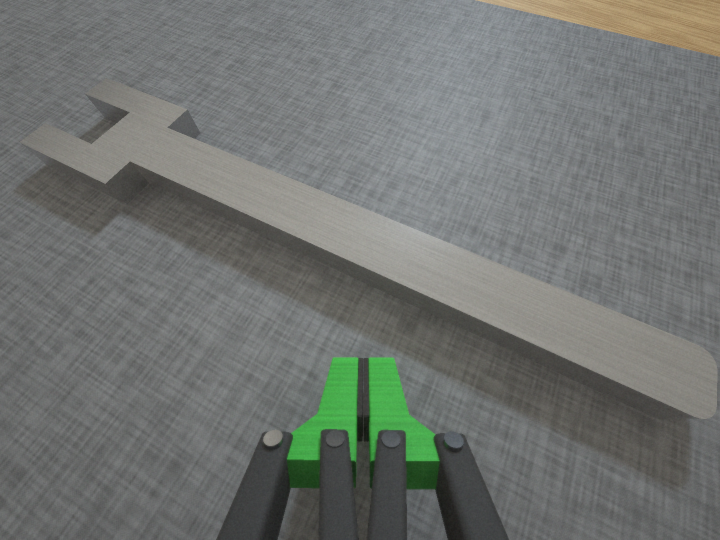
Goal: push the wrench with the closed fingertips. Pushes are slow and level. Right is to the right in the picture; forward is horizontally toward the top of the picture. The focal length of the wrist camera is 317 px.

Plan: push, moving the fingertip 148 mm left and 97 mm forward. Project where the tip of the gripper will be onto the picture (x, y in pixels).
(61, 165)

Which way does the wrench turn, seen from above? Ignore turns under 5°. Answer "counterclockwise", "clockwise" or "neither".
neither

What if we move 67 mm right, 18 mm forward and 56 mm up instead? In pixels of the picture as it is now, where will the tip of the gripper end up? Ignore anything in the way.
(671, 240)
